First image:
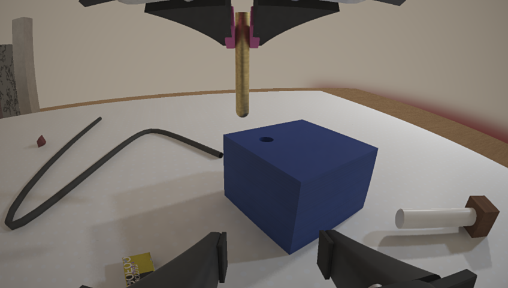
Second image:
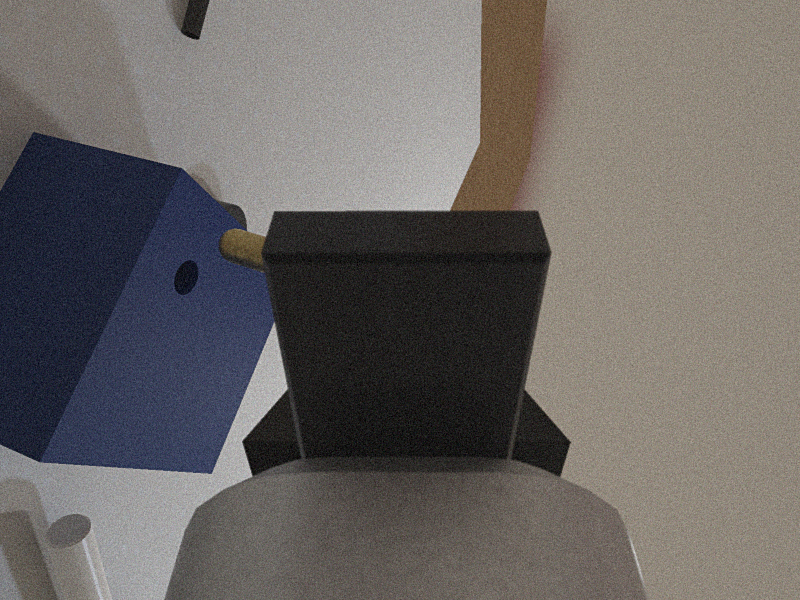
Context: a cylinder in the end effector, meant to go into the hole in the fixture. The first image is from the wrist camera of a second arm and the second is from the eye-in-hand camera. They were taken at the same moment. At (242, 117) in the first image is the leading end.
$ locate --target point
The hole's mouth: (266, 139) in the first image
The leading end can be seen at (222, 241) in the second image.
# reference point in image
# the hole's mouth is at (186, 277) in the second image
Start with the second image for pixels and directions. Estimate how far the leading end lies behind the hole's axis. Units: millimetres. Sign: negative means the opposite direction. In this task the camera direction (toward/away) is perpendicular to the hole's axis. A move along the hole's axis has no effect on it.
-11
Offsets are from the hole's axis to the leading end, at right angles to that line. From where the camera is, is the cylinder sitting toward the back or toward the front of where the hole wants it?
front
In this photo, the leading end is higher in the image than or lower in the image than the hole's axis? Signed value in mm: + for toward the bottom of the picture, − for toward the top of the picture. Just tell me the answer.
-12
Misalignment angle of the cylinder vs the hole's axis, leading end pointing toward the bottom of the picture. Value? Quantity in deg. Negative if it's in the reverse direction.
-1
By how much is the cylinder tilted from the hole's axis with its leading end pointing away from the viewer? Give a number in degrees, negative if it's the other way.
+3
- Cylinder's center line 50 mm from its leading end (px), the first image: (242, 37)
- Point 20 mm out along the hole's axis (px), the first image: (267, 110)
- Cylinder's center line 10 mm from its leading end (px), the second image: (255, 251)
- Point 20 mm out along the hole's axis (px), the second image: (249, 296)
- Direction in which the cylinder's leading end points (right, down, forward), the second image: [-0.90, -0.28, 0.33]
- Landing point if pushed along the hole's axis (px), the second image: (174, 228)
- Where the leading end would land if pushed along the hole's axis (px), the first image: (242, 138)
